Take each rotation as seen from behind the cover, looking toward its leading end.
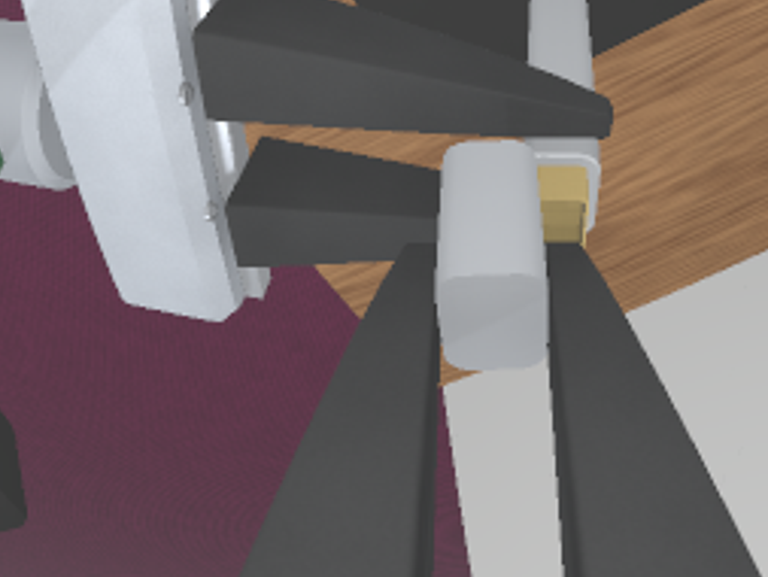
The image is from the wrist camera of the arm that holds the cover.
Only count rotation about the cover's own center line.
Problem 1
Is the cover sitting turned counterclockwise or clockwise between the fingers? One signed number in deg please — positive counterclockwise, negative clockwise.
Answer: 2

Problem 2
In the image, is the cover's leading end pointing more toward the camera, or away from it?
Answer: Away
